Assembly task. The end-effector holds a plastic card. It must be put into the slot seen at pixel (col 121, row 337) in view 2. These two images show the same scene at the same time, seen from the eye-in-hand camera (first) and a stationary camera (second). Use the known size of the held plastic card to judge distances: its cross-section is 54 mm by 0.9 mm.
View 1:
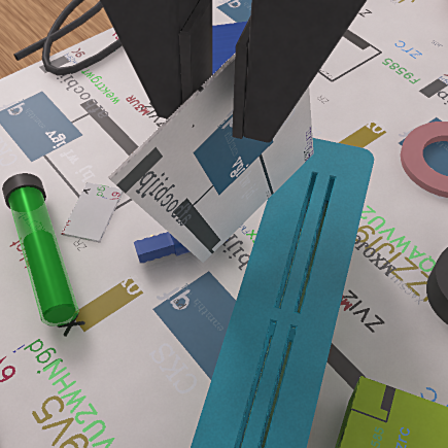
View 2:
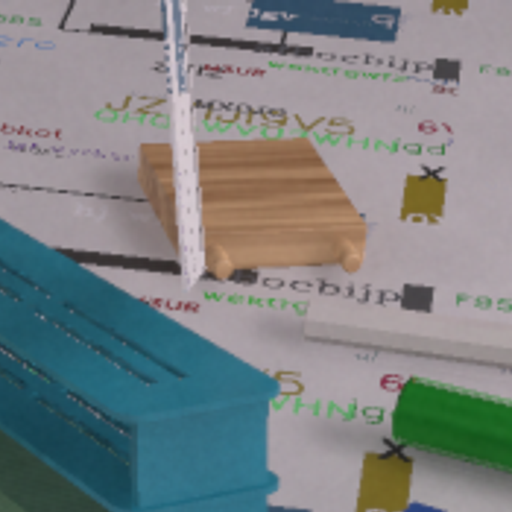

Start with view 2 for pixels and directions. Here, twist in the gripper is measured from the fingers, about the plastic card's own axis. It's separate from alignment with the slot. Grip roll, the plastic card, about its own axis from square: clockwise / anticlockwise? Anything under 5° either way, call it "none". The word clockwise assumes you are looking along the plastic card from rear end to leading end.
Clockwise
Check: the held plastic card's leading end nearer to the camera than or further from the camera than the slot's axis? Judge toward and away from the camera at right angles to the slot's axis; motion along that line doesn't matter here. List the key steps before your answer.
View 2: leading end at (194, 280), slot at (121, 337)
View 1: leading end at (257, 207), slot at (297, 236)
Let g be the gap along the axis, d the offset away from view 2's camera, and s the offset to the right in view 2
s ≈ 14.6 mm
In view 2 it looks 10.8 mm out along the axis: 0.95 g + 0.31 d = 10.8
In view 1 it looks 8.9 mm out along the axis: 0.44 g - 0.73 d + 0.53 s = 8.9
Solving: g = 9.9 mm, d = 4.4 mm
Answer: Further
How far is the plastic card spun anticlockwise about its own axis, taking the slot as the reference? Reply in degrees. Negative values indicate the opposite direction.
-31
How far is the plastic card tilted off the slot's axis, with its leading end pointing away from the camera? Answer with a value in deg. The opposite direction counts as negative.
-13
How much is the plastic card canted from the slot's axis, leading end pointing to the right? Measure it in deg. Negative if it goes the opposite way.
+4
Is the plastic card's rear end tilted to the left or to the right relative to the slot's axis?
Left
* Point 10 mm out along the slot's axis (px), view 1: (298, 223)
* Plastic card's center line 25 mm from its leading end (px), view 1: (247, 183)
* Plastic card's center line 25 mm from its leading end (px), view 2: (185, 152)
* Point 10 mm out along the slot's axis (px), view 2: (120, 288)
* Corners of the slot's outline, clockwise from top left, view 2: (60, 302), (68, 301), (187, 375), (179, 376)
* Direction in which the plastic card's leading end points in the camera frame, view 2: [0.08, 0.97, 0.23]
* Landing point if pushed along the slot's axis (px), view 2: (195, 329)
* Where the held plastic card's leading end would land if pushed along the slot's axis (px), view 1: (258, 220)
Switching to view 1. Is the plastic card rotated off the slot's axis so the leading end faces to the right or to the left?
Right
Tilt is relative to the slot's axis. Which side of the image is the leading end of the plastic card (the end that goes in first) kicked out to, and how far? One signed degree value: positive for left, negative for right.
-5°
